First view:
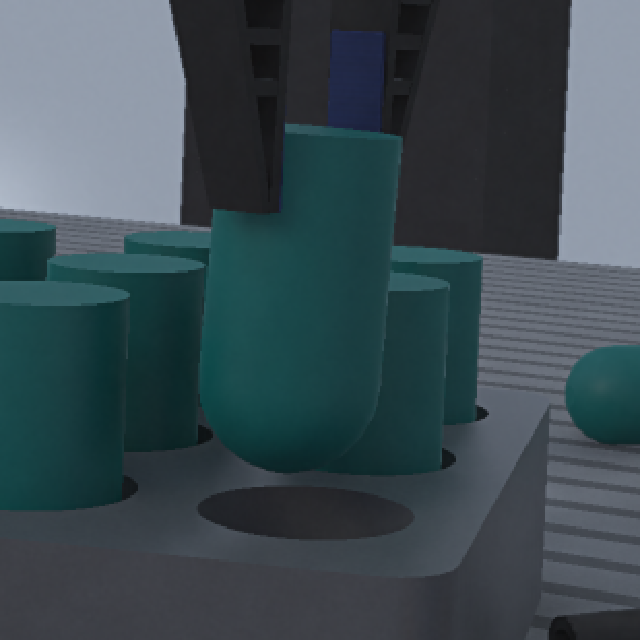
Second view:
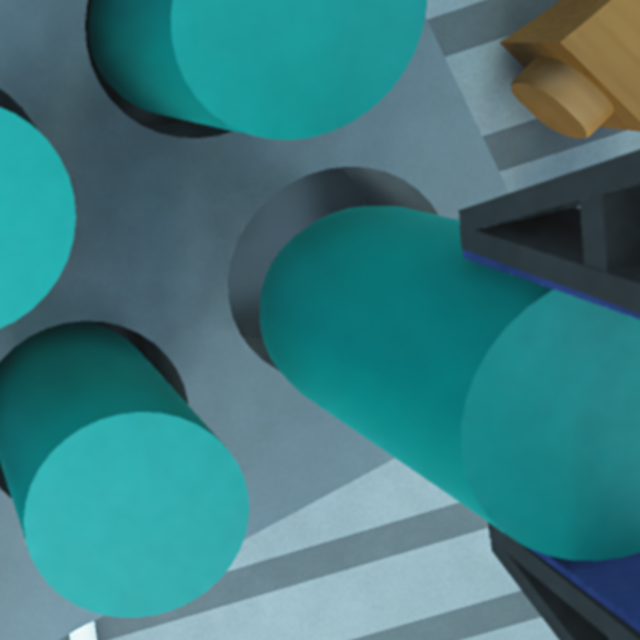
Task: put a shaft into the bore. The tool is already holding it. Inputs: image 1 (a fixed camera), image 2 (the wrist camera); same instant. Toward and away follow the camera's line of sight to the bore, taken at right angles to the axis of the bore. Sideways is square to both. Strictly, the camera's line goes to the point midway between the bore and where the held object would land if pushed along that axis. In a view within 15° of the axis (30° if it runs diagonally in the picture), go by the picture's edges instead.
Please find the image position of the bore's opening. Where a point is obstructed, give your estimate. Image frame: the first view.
(305, 511)

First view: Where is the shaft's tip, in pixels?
(281, 469)

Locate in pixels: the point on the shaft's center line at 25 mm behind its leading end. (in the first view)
(295, 315)

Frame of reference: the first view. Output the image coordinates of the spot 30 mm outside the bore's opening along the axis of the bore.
(314, 325)

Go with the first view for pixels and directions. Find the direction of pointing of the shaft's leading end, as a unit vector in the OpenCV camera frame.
[-0.09, 1.00, 0.04]

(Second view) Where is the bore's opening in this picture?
(338, 277)

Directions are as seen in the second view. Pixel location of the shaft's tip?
(321, 289)

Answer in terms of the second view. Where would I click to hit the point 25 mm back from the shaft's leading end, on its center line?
(421, 333)

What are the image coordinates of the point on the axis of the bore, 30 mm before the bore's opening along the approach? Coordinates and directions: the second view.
(454, 332)

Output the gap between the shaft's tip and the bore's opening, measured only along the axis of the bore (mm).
5.9

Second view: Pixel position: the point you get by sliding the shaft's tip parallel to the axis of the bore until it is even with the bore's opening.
(304, 280)

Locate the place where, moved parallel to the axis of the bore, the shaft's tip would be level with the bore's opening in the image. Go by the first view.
(280, 505)

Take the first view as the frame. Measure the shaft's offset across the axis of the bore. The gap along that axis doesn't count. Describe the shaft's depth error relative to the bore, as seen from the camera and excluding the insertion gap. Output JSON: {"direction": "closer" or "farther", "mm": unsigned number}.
{"direction": "farther", "mm": 3.4}

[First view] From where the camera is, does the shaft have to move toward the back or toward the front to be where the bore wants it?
front

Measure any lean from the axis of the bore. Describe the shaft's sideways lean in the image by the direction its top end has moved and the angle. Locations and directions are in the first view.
Right, 2°

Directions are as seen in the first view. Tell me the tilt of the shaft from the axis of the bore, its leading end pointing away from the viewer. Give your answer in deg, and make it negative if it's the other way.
0

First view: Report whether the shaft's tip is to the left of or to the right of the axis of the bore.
left

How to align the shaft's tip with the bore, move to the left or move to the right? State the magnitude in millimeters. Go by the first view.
4.2 mm right

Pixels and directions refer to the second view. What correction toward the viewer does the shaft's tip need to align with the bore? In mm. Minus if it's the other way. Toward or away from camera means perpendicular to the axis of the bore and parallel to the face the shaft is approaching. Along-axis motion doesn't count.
-4.6
